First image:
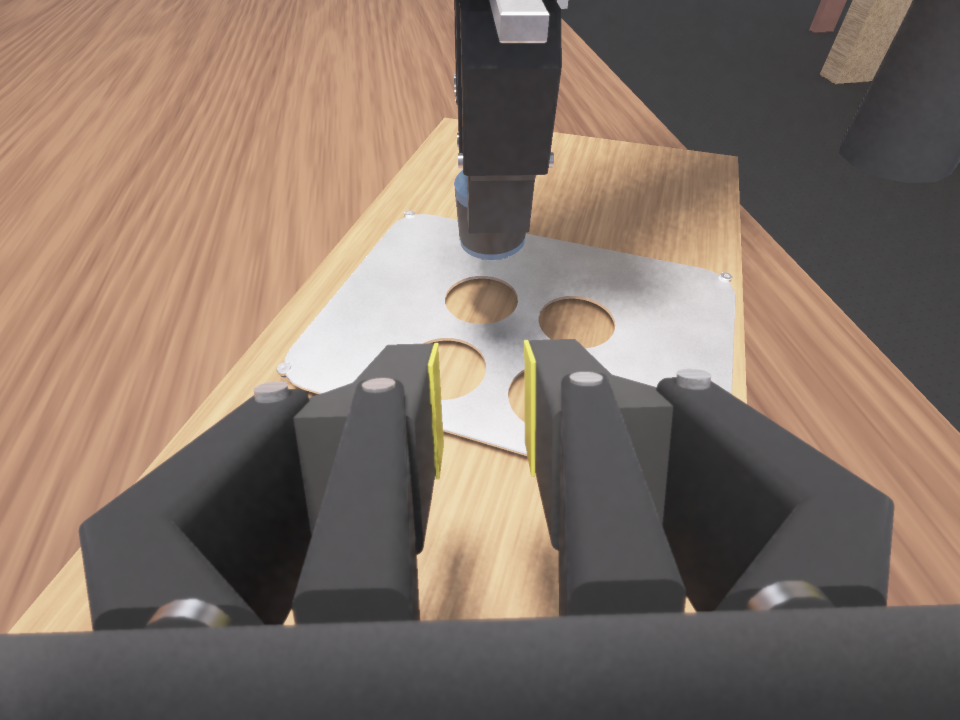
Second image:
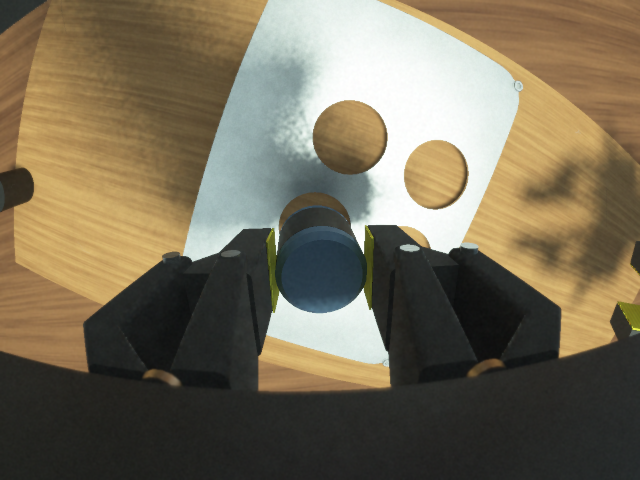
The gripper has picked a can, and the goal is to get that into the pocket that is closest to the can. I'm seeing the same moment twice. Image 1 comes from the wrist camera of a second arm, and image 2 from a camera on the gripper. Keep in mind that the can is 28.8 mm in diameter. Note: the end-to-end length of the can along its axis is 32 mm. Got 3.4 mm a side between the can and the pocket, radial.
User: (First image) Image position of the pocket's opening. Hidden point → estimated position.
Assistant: [481, 298]

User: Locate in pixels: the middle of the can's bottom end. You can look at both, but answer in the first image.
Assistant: [492, 242]

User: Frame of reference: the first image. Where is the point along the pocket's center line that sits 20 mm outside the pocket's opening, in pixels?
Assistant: [481, 265]

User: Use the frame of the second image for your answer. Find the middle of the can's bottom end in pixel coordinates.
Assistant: [315, 239]

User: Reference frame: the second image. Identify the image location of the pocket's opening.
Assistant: [314, 228]

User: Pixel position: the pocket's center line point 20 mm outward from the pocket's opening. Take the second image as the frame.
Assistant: [315, 241]

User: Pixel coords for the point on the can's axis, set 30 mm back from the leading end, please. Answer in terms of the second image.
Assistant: [321, 274]

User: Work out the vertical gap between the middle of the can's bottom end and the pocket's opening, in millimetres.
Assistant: 33 mm

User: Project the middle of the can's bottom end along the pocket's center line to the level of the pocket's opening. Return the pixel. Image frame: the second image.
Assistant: [314, 217]

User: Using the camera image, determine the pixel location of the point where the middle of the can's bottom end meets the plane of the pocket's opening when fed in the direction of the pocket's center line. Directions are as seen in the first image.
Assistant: [491, 298]

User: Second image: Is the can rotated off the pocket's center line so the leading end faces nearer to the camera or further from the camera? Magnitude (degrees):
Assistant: Nearer, 2.8 degrees

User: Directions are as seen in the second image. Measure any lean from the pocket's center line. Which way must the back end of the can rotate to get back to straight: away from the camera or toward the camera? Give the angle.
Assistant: Toward the camera, 2.8°

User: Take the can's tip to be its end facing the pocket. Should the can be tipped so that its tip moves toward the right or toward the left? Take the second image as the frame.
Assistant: Its tip should move toward the right.

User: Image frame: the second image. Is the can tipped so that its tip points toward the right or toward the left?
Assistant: Its tip points toward the left.

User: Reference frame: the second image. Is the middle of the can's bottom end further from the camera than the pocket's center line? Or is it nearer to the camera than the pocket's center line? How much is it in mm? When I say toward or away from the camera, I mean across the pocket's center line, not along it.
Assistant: Nearer, 5 mm
